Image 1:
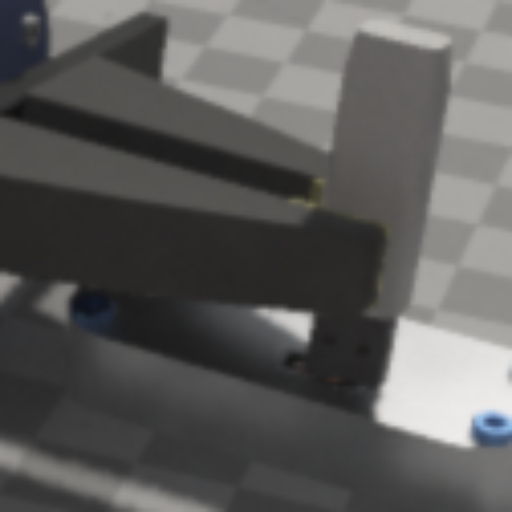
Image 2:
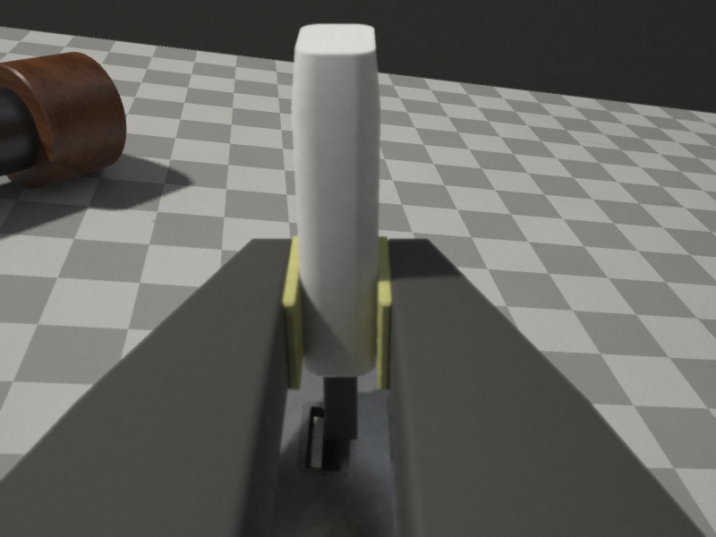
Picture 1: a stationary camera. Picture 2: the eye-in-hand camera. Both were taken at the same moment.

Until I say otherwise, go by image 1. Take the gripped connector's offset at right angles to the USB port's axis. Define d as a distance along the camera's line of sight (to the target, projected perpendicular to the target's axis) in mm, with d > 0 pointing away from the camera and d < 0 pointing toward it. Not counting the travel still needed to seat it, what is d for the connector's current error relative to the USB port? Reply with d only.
-3.3
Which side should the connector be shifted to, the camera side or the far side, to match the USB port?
The far side, 3.3 mm.
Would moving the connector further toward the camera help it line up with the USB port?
No
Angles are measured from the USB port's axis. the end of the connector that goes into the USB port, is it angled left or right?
left
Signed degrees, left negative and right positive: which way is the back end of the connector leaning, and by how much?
+2.1°
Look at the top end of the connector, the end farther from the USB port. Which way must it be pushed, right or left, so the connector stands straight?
Left
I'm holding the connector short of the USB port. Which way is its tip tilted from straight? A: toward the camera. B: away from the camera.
A
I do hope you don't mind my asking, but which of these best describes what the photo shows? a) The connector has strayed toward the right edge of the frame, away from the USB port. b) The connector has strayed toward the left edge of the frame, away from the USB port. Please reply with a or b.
a
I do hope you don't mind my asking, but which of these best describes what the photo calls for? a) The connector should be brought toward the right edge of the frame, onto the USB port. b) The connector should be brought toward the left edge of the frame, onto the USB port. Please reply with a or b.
b
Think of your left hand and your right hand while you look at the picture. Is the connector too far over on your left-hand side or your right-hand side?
It's too far over on the right-hand side.
